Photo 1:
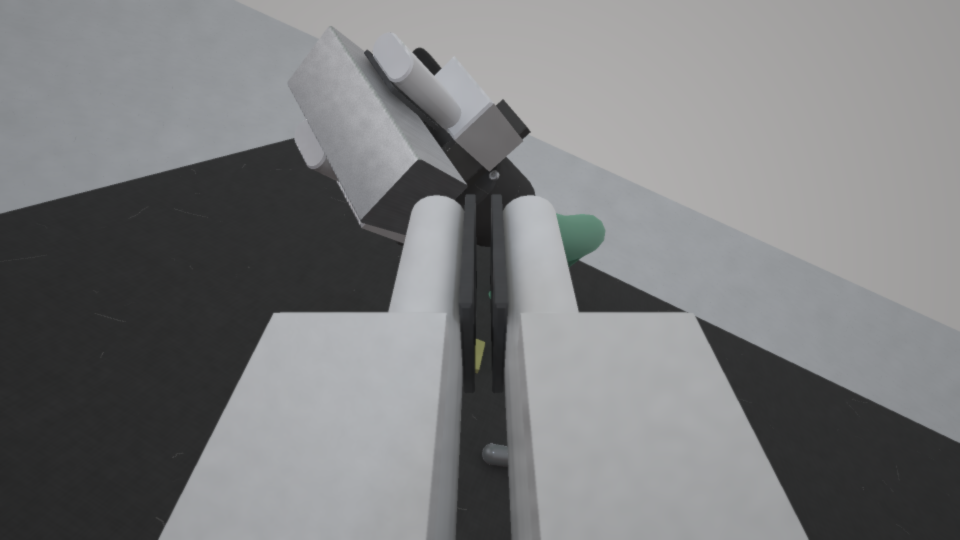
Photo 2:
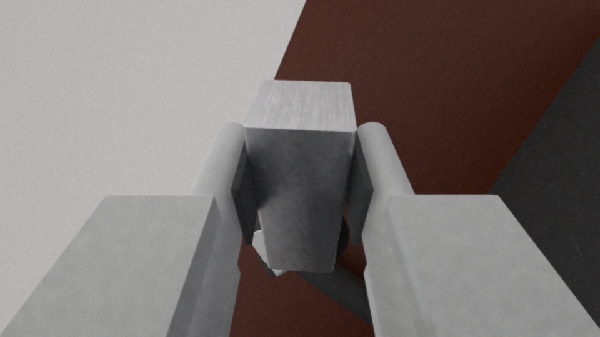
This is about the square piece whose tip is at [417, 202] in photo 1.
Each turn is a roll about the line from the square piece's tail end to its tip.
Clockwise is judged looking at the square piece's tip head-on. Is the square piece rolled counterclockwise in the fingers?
yes
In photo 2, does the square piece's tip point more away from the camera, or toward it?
away
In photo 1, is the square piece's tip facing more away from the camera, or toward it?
toward
